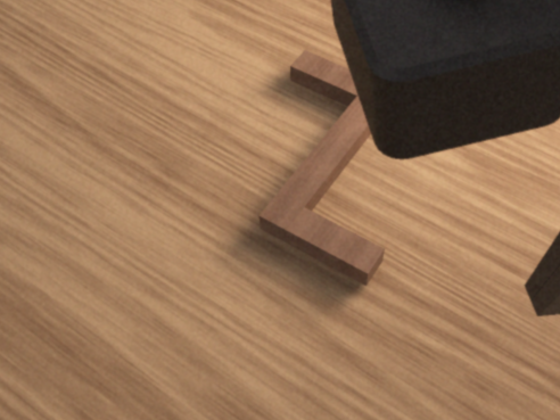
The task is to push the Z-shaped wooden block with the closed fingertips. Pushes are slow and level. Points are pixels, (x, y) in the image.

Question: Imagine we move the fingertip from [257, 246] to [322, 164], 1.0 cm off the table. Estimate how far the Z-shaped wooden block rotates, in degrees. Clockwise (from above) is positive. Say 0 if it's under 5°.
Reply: 0
